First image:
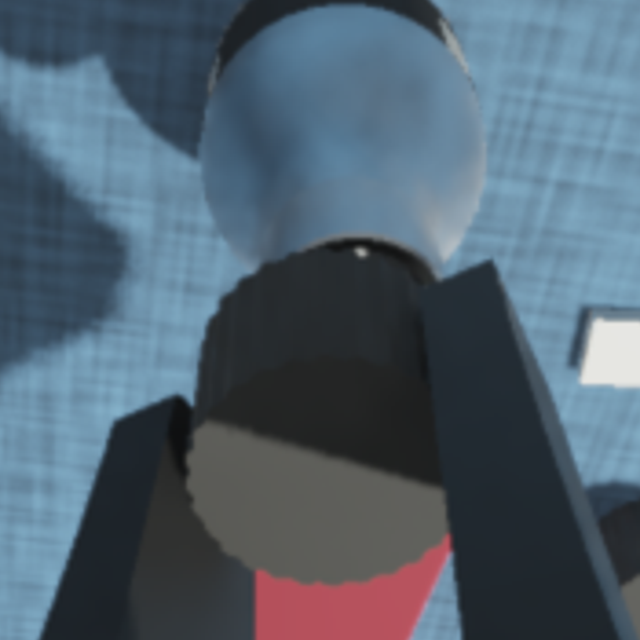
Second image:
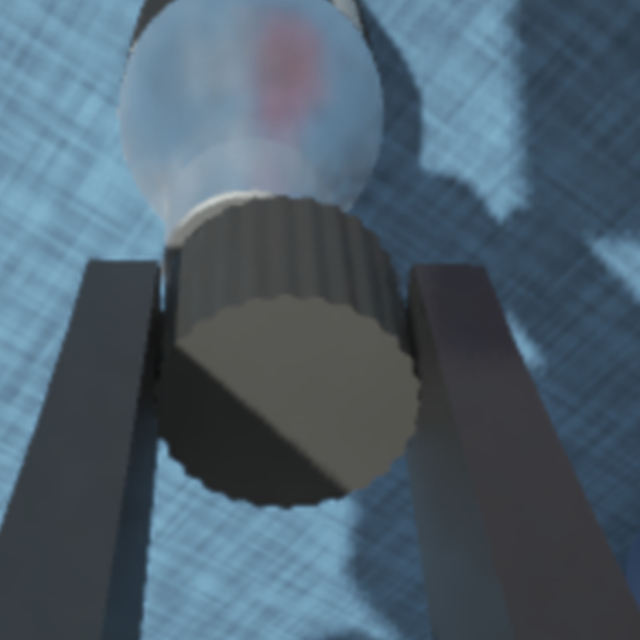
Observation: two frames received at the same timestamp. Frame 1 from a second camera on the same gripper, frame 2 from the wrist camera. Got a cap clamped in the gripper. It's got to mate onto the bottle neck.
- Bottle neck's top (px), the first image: [354, 323]
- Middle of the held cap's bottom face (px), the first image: [326, 363]
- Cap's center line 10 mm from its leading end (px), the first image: [328, 425]
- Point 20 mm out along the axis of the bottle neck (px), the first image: [363, 445]
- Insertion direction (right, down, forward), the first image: [0.01, -0.61, 0.79]
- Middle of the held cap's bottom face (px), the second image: [281, 301]
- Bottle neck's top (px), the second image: [250, 274]
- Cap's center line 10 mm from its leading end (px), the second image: [284, 359]
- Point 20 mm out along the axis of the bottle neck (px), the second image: [250, 389]
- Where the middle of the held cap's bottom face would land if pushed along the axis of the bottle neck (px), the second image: [280, 274]
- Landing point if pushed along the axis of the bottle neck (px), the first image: [325, 335]

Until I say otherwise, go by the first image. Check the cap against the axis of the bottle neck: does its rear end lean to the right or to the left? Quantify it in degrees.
0°

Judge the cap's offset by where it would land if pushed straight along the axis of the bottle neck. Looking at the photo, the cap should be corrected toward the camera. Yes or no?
Yes

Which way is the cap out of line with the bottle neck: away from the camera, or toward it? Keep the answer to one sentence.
It is out of line away from the camera.

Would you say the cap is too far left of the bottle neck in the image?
Yes

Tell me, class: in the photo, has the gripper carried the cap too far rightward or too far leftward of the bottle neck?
It has carried it too far leftward.
